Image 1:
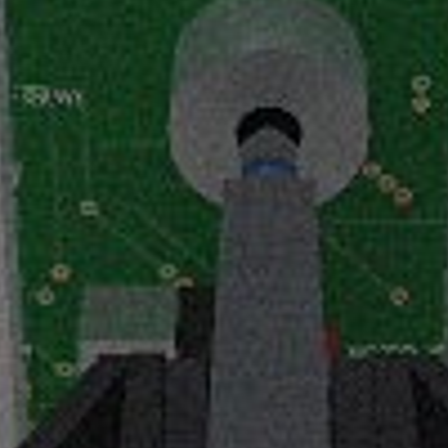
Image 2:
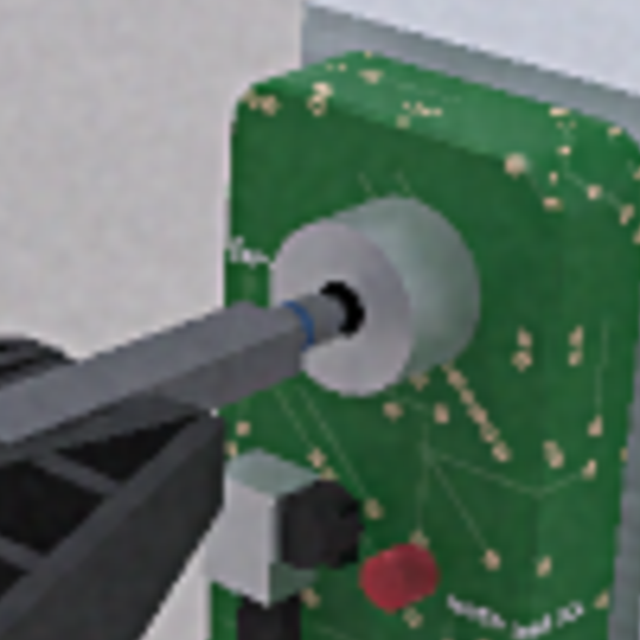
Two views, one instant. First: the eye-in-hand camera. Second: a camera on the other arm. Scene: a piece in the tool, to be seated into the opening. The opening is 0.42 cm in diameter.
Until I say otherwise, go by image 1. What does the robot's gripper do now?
It's lined up and straight, so slide it straight in.
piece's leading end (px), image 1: (268,141)
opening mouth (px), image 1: (268,134)
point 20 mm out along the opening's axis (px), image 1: (268,350)
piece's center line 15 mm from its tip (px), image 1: (268,299)
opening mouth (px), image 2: (340,309)
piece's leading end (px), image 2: (333,311)
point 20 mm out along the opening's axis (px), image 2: (142,388)
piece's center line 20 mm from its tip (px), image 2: (135,391)
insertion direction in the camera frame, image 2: [0.81, -0.27, 0.52]
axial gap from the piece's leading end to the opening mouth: 0.8 mm
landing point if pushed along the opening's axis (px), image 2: (340,309)
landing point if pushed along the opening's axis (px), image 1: (268,134)
